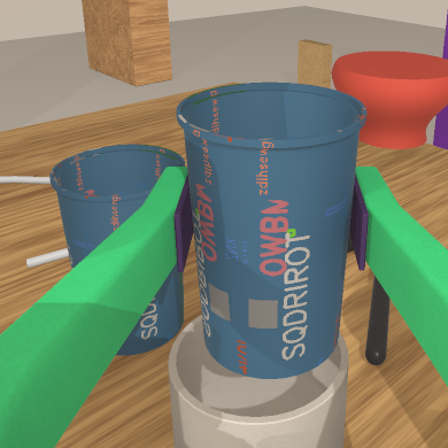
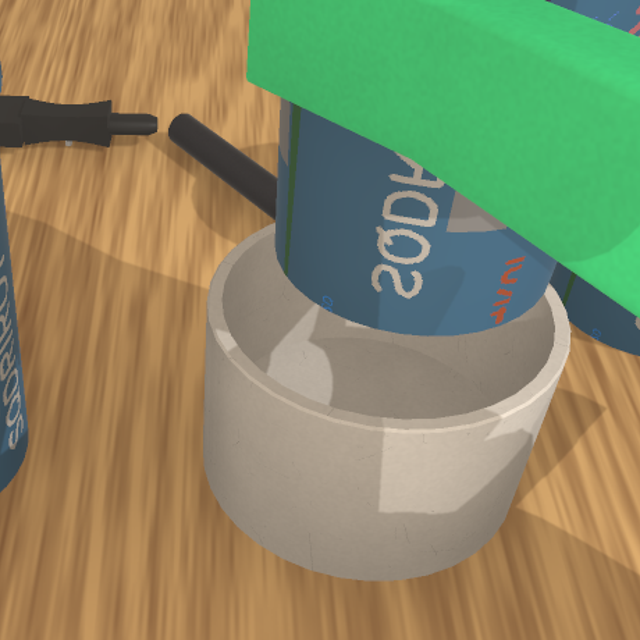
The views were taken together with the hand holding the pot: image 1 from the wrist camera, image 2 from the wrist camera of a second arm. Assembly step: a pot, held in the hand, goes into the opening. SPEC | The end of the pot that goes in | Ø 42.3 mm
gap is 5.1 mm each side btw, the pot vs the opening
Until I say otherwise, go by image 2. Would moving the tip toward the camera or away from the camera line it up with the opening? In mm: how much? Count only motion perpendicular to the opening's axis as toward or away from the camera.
toward, 3 mm
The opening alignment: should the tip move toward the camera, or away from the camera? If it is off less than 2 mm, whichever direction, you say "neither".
toward
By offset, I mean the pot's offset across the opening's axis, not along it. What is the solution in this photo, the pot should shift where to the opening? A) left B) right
A
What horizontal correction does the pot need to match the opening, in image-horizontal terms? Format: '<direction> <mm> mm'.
left 2 mm
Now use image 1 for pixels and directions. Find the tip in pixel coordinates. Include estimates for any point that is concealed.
(271, 329)
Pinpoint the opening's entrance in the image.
(259, 351)
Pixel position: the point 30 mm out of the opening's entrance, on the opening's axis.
(258, 272)
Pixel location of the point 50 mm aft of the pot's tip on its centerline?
(272, 186)
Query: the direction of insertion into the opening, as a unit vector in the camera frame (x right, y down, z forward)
[-0.02, 0.93, 0.36]
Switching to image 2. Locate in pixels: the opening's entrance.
(384, 303)
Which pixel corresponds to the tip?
(410, 248)
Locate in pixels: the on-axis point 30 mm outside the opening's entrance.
(417, 134)
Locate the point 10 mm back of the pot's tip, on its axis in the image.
(421, 193)
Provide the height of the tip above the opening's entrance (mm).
9 mm
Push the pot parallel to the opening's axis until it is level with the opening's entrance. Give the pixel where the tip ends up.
(400, 293)
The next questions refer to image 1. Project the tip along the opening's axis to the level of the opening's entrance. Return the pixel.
(271, 352)
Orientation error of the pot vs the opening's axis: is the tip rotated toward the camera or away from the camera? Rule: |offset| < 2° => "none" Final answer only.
none
